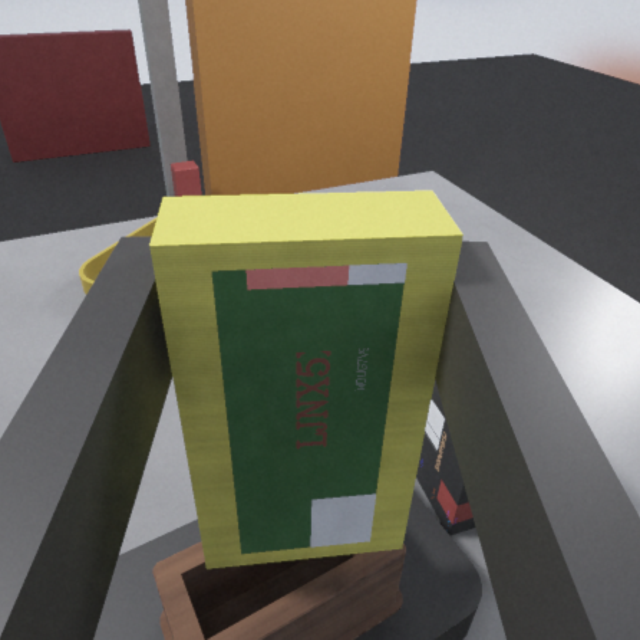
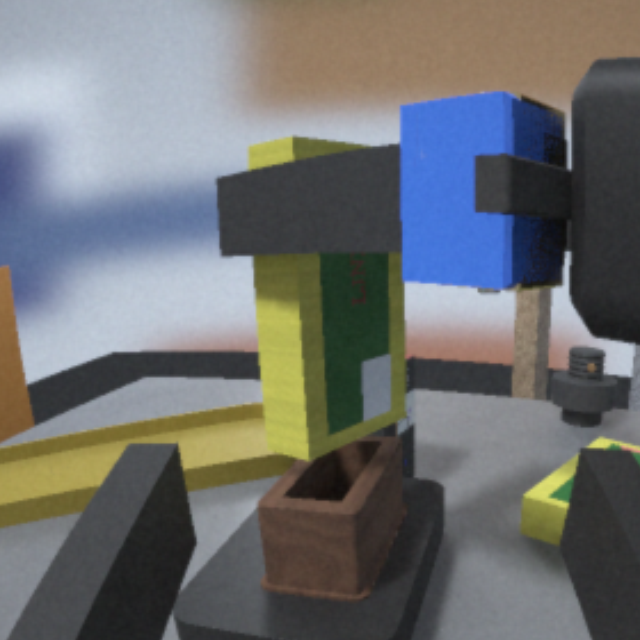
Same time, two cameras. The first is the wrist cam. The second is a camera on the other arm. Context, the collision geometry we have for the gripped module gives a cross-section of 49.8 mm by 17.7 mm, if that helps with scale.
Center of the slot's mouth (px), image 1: (282, 558)
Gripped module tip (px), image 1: (303, 526)
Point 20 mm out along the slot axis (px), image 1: (281, 514)
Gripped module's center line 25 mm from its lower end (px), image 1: (303, 466)
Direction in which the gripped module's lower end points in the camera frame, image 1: [-0.03, 0.82, 0.57]
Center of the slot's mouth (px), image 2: (337, 466)
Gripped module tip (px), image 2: (341, 432)
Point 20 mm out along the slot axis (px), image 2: (334, 407)
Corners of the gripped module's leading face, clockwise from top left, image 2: (267, 450), (366, 409), (406, 417), (309, 461)
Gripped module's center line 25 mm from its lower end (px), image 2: (337, 357)
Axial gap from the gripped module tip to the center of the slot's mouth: 9.6 mm
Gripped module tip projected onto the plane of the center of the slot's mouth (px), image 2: (342, 459)
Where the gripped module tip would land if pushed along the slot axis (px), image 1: (302, 546)
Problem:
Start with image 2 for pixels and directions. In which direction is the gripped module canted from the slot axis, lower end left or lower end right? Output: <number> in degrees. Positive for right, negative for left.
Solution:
0
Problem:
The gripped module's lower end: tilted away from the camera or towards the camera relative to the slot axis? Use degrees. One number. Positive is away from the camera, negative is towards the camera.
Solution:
0
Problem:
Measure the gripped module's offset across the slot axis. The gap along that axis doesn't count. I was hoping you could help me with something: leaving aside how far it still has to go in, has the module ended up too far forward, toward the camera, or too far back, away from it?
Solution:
back
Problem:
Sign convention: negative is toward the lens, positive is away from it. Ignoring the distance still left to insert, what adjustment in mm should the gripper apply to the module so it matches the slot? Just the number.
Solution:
-6.1
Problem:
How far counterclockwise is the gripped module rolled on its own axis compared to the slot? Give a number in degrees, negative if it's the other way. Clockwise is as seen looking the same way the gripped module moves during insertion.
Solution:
-23
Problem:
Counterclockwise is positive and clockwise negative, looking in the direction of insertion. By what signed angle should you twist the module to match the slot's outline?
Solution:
+23°
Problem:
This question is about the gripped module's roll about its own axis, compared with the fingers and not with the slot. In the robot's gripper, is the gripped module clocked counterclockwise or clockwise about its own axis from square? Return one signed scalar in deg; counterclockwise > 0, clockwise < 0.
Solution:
6
